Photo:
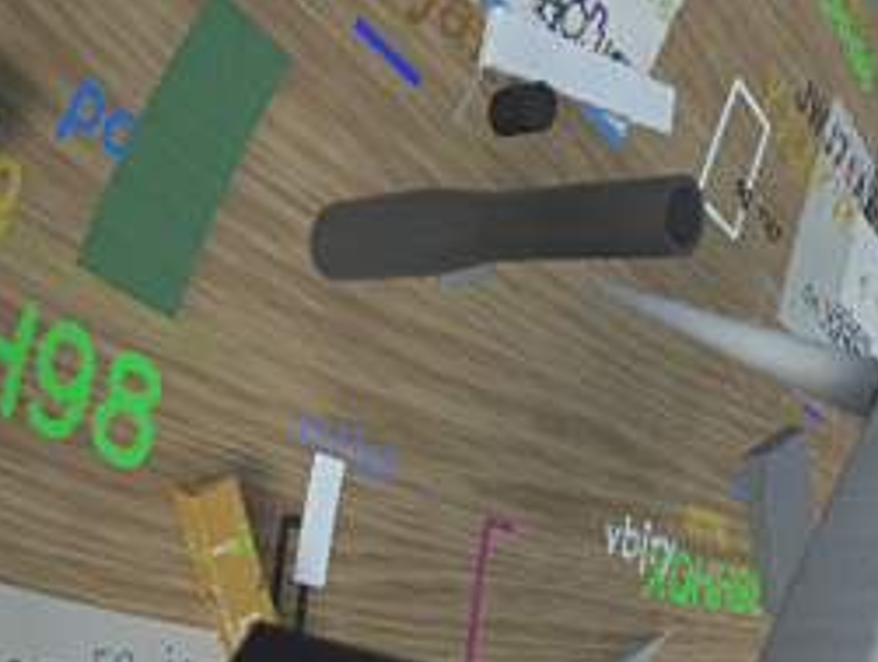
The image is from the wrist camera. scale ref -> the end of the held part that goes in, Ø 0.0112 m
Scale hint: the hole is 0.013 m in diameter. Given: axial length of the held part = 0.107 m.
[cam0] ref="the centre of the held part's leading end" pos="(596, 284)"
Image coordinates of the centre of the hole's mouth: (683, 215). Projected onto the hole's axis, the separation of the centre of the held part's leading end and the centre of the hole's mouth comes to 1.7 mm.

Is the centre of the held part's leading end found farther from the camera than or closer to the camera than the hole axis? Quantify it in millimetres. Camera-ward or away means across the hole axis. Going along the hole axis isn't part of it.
Closer, 30.9 mm
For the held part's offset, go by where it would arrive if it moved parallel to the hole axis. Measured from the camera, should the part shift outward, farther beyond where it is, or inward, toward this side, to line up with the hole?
Outward
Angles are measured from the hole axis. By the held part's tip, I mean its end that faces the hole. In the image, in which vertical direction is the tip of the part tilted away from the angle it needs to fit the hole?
Up
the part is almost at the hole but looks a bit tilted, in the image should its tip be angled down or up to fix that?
its tip should be angled down.
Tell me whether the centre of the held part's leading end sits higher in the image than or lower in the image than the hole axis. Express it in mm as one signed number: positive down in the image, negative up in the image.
12.6
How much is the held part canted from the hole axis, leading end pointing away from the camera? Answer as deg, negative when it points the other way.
-19
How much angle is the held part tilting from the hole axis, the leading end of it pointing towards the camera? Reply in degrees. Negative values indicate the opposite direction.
19
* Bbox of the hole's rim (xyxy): [666, 185, 699, 246]
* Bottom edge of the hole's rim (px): (682, 246)
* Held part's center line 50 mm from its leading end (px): (849, 380)
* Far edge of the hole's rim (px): (699, 216)
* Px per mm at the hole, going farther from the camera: 2.6
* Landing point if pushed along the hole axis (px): (589, 284)
